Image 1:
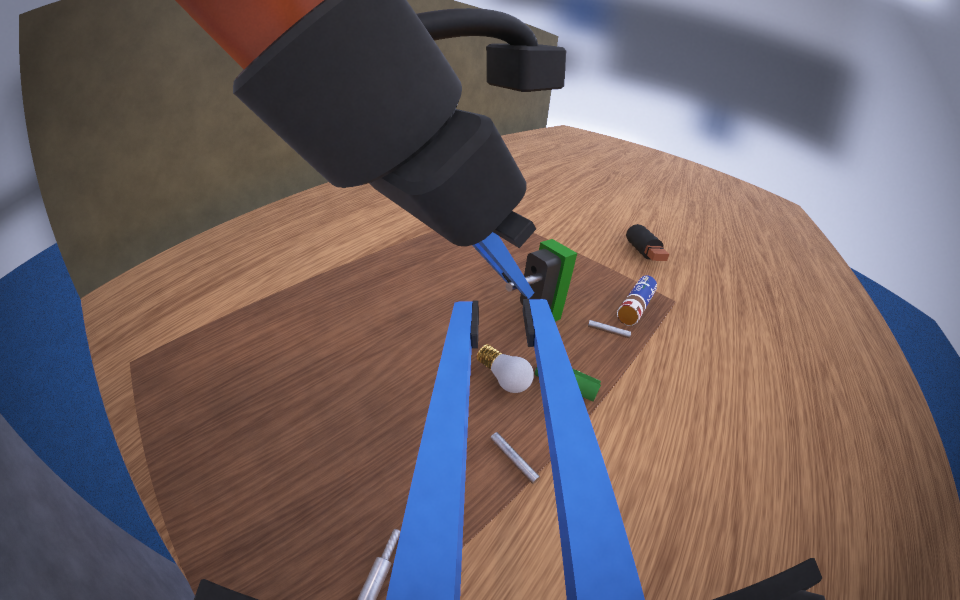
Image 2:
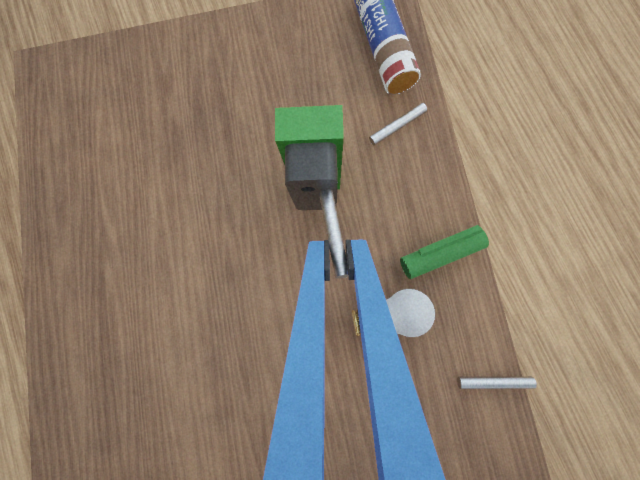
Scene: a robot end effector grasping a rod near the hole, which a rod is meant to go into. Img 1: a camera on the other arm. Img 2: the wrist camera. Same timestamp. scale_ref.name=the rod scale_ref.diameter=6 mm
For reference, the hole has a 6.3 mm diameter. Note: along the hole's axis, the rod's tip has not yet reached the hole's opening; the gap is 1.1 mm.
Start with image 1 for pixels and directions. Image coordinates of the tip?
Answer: (539, 276)
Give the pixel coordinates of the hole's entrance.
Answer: (533, 269)
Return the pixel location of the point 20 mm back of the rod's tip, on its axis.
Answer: (524, 282)
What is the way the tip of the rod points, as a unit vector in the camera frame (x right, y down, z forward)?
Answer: [0.66, -0.23, 0.71]
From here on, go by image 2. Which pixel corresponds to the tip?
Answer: (325, 192)
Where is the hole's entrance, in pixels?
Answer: (308, 189)
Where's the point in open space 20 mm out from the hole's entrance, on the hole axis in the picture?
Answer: (309, 235)
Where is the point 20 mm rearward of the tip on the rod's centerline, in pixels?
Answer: (334, 235)
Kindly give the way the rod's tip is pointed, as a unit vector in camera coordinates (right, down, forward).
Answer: [-0.17, -0.93, 0.32]
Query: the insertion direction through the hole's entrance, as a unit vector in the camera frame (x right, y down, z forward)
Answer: [-0.02, -0.99, 0.15]
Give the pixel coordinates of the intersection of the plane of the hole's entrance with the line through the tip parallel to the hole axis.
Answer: (325, 190)
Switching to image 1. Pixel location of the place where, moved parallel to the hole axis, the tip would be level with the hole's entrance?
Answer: (540, 276)
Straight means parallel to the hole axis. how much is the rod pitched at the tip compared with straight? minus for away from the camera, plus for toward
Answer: -13°
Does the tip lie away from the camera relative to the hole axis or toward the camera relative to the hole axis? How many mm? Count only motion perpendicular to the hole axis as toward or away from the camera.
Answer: 4 mm toward
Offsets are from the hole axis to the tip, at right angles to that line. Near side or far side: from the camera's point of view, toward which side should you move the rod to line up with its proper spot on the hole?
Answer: Far side
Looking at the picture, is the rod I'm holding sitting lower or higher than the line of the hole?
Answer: lower
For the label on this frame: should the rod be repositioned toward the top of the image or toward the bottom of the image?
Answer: Top
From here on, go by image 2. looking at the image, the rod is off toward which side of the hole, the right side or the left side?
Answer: the right side
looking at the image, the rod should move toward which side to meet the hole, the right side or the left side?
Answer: the left side
